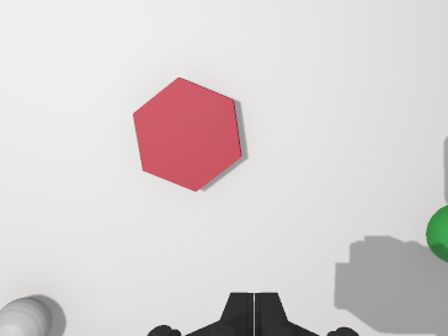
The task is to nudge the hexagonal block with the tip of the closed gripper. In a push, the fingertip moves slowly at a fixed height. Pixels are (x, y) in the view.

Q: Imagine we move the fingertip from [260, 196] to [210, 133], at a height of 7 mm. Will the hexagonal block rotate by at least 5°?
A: Yes
